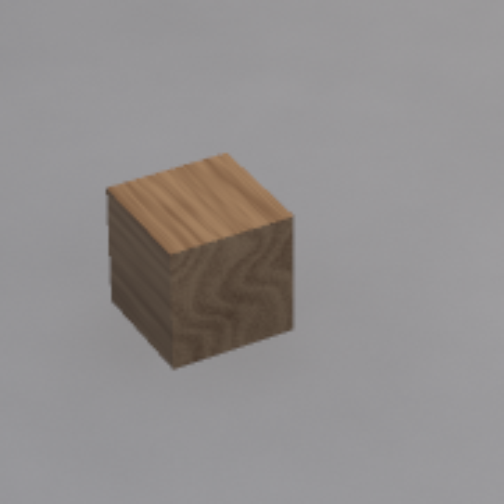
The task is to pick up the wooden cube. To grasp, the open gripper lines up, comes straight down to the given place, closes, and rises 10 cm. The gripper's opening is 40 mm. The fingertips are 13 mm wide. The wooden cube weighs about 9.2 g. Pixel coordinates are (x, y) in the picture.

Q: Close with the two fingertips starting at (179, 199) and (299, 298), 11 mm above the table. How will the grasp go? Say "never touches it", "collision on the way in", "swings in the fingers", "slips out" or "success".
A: success
